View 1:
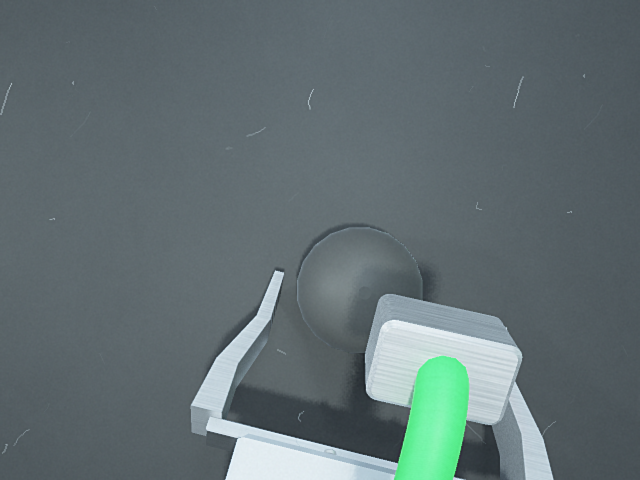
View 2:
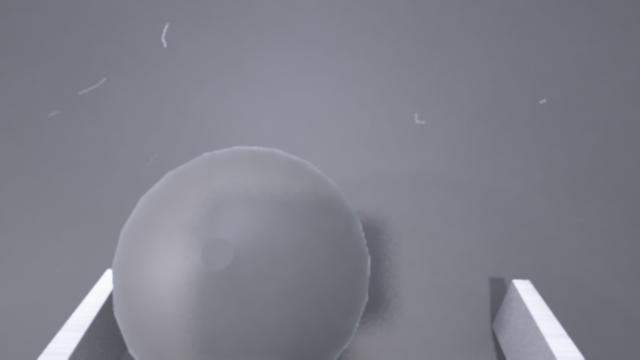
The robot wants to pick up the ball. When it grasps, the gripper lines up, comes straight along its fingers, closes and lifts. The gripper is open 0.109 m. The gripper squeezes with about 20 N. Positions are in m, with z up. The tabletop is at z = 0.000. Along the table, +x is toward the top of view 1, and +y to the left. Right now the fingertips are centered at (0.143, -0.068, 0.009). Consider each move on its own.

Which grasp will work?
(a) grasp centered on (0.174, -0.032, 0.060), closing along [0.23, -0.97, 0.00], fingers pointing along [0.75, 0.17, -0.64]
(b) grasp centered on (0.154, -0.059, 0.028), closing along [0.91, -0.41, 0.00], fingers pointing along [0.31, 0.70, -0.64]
(b)
